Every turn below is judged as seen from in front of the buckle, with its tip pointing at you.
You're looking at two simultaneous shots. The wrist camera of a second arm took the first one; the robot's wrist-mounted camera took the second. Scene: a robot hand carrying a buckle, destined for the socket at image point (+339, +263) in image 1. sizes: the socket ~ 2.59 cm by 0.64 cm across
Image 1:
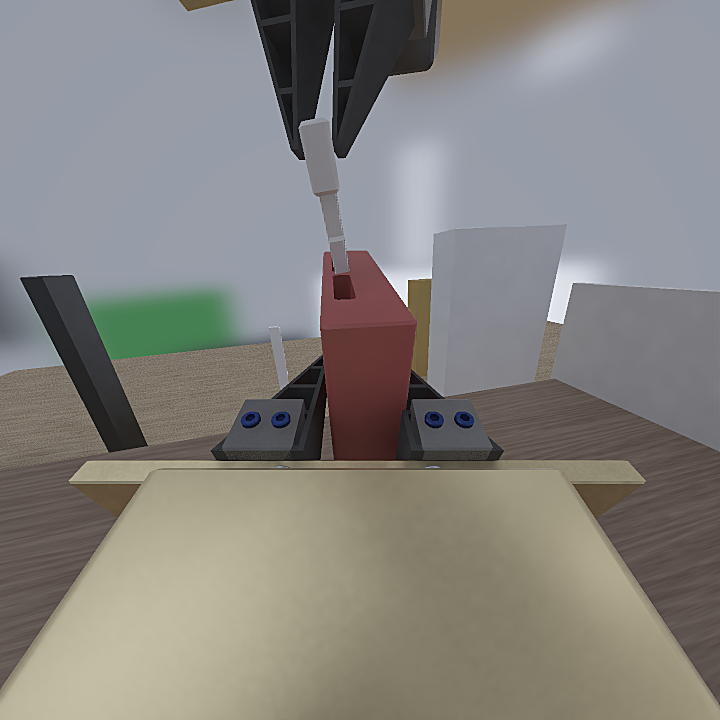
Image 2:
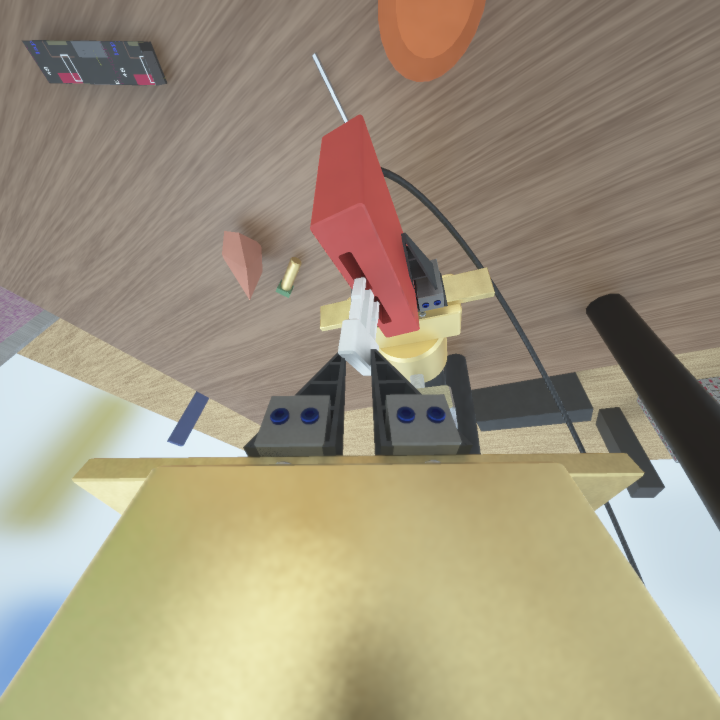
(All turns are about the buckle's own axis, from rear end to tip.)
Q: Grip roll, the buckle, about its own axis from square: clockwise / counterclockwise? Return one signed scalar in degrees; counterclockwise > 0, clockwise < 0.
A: -23

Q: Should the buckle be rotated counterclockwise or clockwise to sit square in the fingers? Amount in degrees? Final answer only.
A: 23° counterclockwise
